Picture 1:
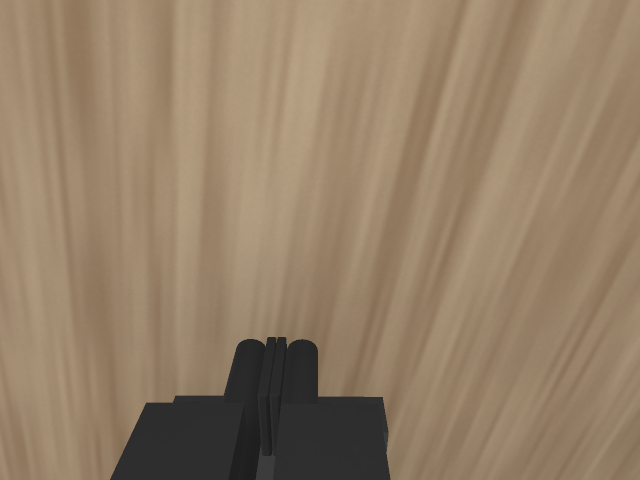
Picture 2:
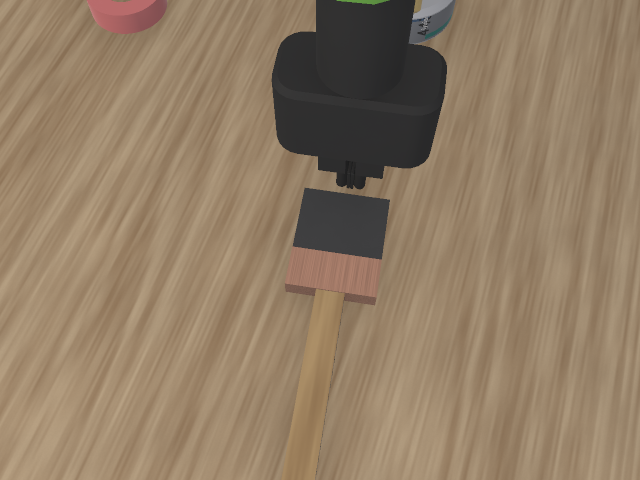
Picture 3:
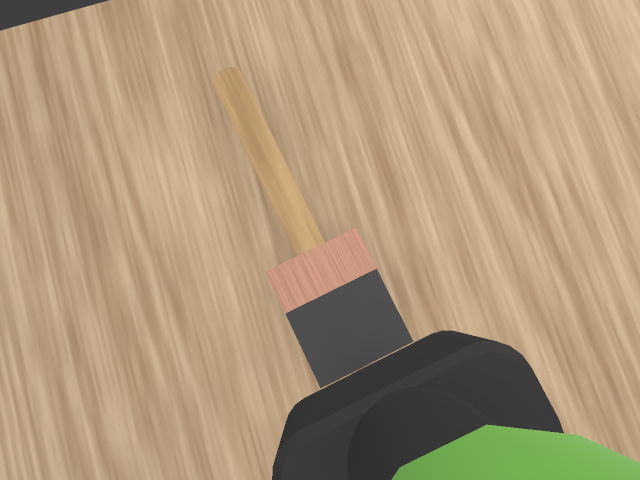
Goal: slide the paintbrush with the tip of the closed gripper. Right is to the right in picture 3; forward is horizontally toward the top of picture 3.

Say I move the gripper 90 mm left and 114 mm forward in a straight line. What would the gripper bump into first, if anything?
The paintbrush
